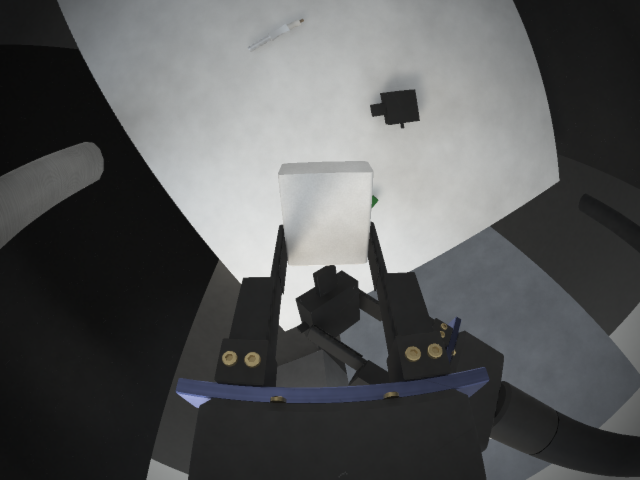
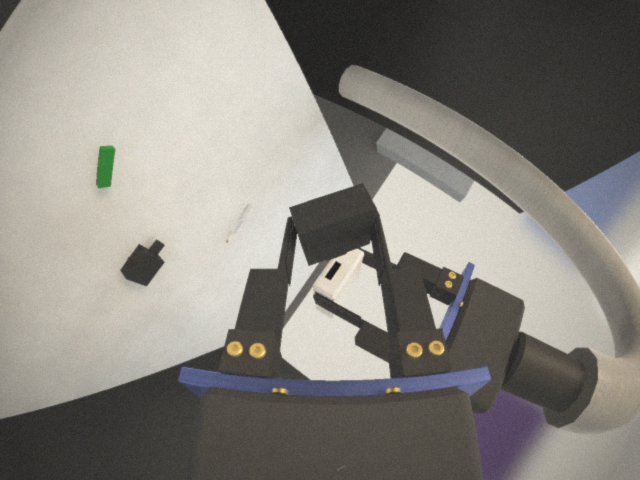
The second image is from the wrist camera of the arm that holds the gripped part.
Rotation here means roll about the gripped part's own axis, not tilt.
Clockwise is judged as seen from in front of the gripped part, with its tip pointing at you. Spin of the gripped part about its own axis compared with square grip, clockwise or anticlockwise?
clockwise
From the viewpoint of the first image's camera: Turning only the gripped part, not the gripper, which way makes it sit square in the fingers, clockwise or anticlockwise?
anticlockwise
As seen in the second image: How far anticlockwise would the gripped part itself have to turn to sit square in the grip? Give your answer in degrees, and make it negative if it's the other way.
-20
